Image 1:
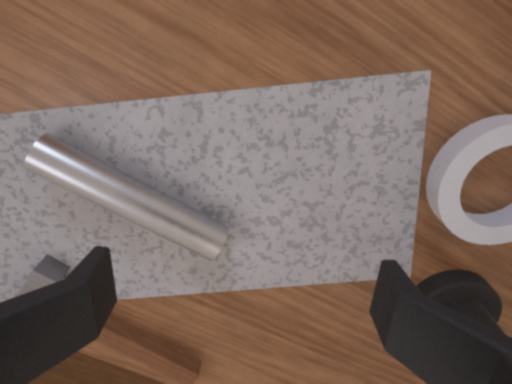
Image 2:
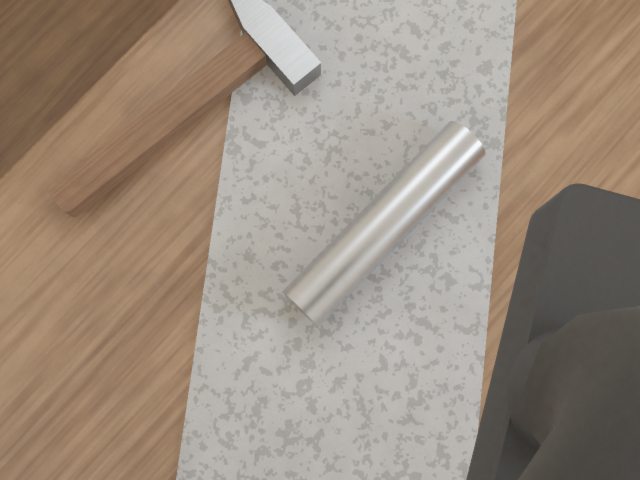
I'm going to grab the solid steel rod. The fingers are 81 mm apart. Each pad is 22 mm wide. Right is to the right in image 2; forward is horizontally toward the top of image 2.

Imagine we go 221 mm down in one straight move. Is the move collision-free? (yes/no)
no
